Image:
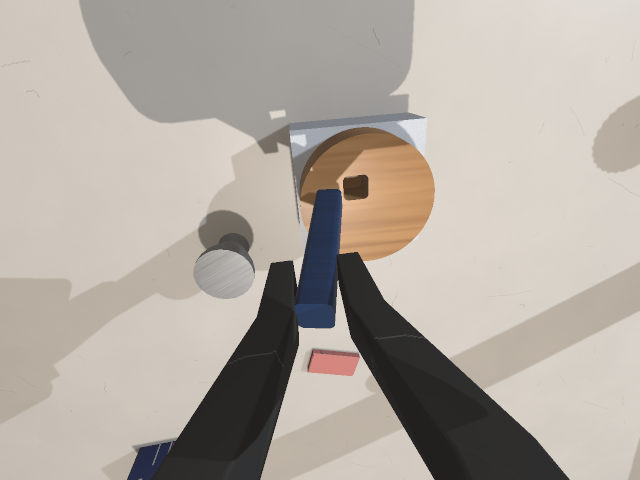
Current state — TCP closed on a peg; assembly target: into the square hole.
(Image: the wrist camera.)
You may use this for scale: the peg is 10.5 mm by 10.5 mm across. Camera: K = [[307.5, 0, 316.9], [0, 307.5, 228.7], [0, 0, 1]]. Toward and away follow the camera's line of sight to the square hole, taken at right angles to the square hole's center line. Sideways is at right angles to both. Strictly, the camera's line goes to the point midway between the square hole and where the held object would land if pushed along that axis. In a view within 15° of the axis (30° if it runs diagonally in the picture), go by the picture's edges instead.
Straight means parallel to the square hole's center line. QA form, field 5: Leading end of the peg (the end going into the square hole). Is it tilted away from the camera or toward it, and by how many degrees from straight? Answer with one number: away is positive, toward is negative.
-7°
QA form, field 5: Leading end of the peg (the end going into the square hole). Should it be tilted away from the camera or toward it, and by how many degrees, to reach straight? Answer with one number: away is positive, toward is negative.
7°
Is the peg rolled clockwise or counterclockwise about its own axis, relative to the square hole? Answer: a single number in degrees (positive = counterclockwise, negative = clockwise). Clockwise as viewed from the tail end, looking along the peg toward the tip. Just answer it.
+1
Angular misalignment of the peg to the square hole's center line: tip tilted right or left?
Right
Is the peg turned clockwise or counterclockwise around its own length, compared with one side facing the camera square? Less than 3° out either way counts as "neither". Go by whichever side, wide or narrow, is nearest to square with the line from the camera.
Counterclockwise
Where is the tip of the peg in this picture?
(329, 200)
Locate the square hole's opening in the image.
(355, 187)
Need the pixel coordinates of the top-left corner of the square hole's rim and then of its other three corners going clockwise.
(342, 176), (368, 174), (368, 198), (343, 200)
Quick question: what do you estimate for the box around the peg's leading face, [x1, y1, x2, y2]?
[315, 188, 342, 210]
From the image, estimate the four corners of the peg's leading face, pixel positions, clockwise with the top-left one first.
(315, 189), (341, 188), (342, 210), (318, 210)
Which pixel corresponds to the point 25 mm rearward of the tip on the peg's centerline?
(324, 237)
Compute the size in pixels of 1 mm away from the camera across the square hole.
2.2
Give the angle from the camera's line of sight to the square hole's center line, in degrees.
22
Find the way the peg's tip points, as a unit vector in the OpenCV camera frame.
[0.10, -0.61, 0.79]
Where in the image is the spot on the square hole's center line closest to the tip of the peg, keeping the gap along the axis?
(357, 190)
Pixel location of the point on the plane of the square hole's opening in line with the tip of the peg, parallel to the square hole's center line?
(328, 197)
